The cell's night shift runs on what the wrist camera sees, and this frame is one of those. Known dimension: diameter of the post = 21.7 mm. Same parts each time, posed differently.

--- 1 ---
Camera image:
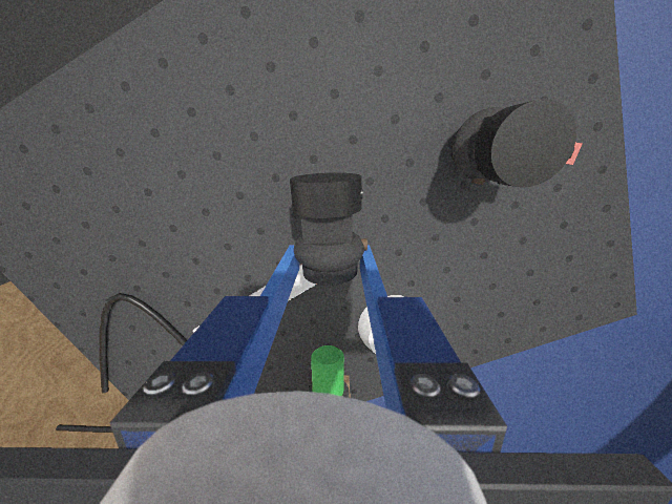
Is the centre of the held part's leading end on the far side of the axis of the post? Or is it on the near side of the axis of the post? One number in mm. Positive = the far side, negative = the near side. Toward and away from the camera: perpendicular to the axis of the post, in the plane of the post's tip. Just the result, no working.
2.8

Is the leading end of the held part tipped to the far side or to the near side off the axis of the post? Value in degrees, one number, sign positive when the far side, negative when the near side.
1.7
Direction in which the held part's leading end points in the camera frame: [0.03, 0.92, 0.39]

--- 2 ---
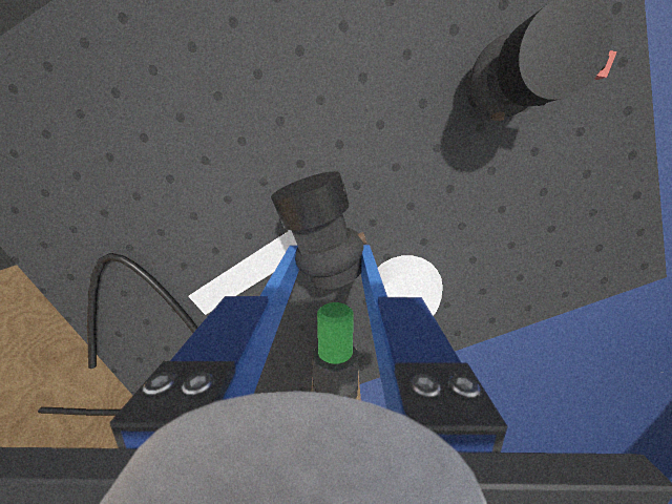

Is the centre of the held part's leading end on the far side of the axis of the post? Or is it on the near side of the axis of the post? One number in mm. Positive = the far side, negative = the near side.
5.2

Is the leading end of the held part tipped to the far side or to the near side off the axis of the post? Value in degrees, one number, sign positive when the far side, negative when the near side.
8.8
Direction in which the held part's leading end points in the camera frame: [0.30, 0.85, 0.44]

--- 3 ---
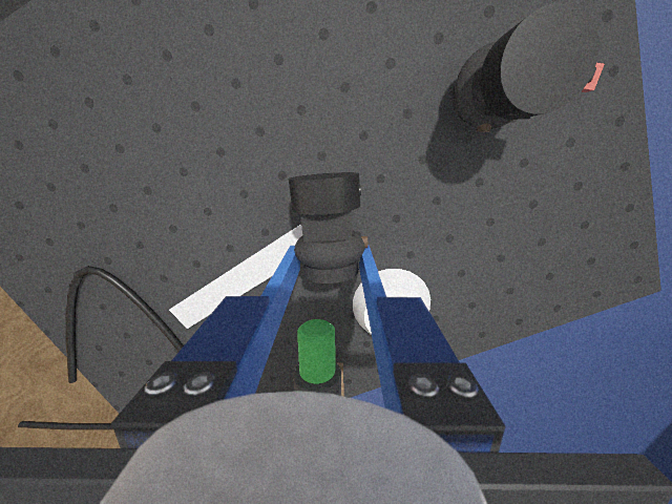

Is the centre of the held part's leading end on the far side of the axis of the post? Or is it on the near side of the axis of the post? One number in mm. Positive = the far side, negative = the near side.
12.3

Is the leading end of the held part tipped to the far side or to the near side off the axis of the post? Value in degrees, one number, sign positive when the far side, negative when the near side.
1.3
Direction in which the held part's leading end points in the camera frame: [0.07, 0.94, 0.34]

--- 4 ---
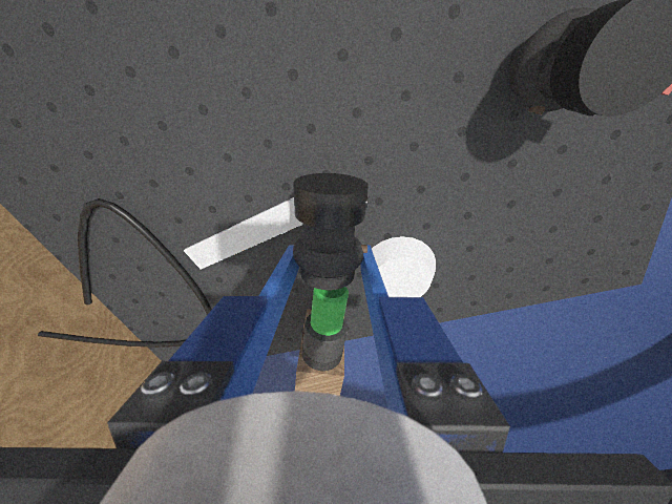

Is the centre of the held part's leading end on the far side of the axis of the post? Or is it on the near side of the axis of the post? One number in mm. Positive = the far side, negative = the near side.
-0.6

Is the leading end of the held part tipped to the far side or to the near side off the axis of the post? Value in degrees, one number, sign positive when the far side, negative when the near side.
-1.5
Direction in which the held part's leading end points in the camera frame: [-0.04, 0.86, 0.51]

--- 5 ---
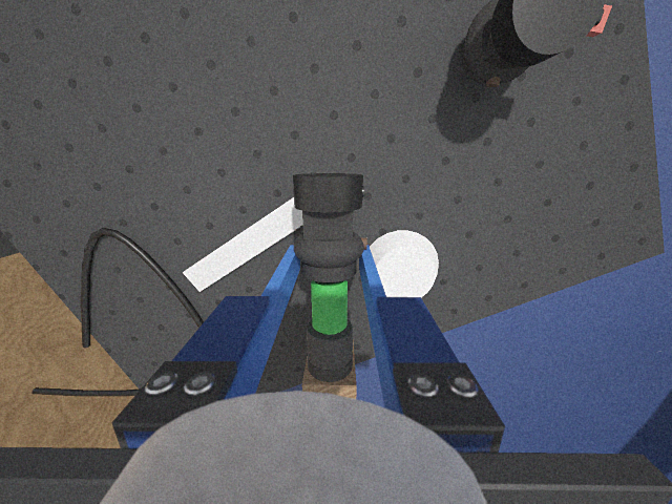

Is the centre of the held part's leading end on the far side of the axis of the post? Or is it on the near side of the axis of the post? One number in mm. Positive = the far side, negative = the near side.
0.0

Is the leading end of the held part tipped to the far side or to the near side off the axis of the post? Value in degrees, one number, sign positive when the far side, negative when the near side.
0.0
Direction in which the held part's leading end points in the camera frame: [0.00, 0.95, 0.32]

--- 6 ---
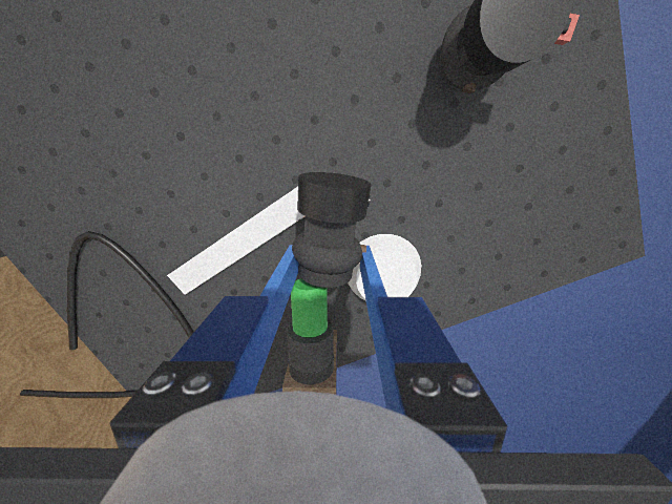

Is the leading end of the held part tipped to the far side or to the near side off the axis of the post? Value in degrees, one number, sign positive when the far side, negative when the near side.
7.7
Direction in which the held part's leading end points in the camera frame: [-0.11, 0.89, 0.43]

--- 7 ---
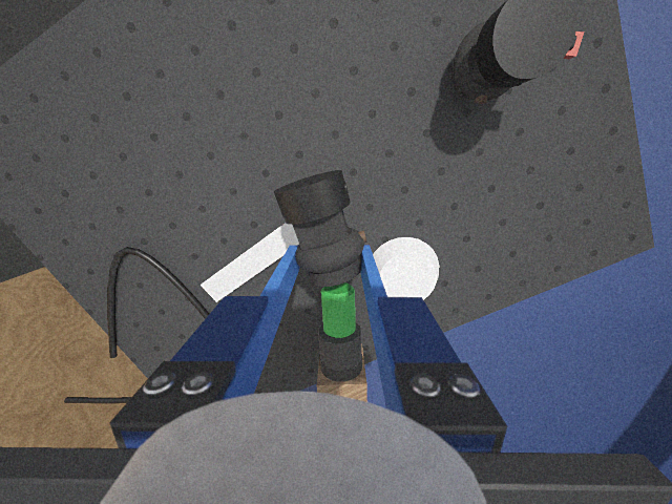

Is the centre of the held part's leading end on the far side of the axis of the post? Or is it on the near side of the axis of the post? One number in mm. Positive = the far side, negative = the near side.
-10.4

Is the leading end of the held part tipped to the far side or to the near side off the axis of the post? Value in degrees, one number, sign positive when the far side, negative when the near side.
3.8
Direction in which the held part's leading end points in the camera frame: [0.28, 0.89, 0.37]

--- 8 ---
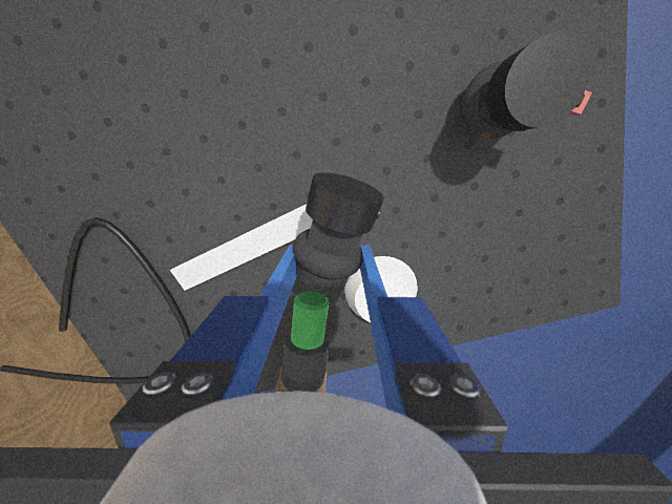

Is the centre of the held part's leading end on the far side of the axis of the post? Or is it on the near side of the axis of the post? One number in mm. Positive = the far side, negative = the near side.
-2.8

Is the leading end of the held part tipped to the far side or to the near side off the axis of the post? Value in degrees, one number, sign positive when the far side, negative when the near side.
12.3
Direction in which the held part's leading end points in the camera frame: [-0.28, 0.82, 0.50]
